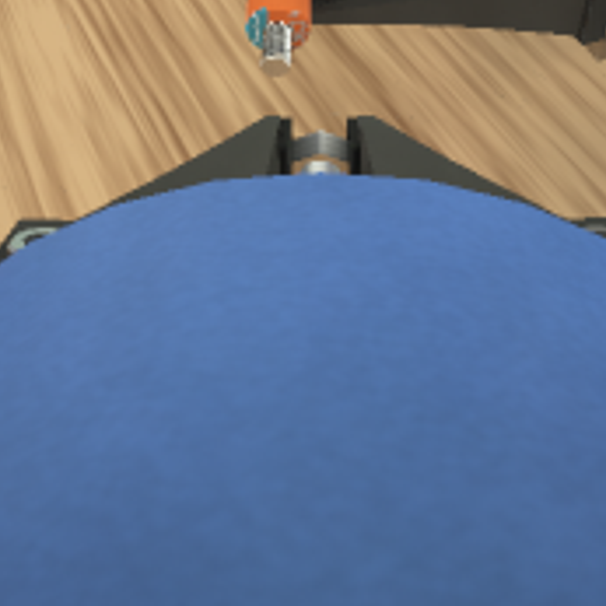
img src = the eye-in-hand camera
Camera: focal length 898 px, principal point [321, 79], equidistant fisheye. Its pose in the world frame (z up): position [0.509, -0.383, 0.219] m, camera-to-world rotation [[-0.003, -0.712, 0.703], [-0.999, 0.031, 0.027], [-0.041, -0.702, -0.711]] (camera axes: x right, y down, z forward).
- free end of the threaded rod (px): [275, 67]
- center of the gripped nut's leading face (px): [320, 147]
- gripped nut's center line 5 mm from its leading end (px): [320, 171]
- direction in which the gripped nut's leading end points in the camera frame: [0.00, -0.79, 0.62]
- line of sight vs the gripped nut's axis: 56.3 degrees
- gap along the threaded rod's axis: 19 mm
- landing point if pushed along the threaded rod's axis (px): [319, 70]
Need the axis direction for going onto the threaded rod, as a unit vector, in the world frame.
[1.00, 0.00, 0.00]
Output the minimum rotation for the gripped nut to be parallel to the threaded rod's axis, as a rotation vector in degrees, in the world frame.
[0, 7, 0]
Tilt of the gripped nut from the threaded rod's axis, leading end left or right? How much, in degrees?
0.2 degrees left
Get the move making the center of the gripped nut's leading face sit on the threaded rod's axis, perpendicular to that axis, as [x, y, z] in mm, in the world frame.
[0.0, 8.3, 1.2]
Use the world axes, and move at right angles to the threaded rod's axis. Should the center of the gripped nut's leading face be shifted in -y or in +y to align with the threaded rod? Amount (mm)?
8 mm +y
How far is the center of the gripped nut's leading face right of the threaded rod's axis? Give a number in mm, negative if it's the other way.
8
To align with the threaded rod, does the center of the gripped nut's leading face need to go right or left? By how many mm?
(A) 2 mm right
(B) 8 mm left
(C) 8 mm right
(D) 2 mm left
B
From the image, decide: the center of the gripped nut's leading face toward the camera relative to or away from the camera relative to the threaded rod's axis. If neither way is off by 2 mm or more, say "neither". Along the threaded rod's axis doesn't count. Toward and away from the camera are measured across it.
neither
